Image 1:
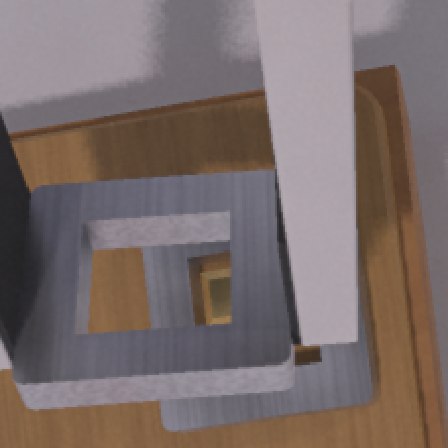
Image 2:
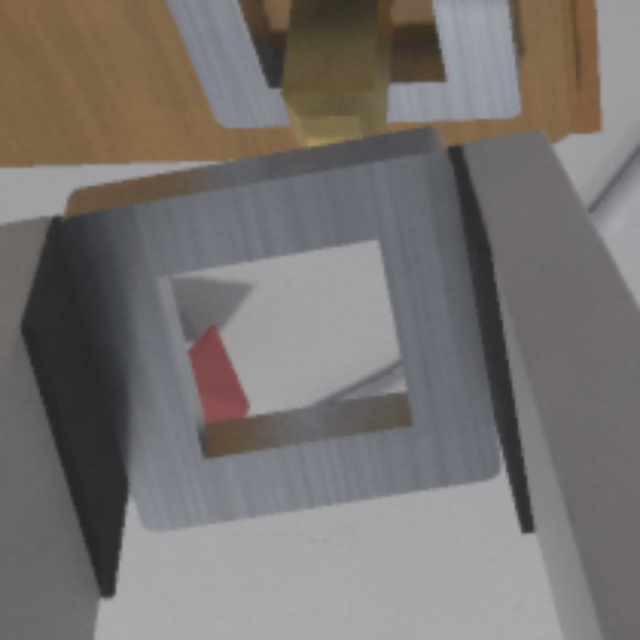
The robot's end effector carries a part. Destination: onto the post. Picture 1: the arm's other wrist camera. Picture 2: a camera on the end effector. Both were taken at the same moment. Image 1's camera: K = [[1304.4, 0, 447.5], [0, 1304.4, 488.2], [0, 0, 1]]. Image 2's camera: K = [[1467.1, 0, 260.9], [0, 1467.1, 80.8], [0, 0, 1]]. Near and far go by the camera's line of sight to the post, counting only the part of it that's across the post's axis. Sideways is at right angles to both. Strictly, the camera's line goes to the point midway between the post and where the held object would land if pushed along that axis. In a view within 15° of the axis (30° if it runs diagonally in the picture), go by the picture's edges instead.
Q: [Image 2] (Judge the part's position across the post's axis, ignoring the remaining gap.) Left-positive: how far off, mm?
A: 2 mm

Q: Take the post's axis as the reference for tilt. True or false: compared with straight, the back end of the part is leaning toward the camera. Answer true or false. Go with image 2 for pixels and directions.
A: true

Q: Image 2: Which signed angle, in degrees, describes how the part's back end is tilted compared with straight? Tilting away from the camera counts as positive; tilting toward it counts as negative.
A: -32°

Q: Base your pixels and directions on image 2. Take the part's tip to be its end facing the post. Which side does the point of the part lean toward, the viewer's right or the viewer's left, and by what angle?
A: The viewer's left, 4°

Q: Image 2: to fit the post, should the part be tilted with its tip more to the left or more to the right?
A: right

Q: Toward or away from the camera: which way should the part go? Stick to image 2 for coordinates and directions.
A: Toward the camera

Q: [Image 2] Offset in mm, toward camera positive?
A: -3 mm
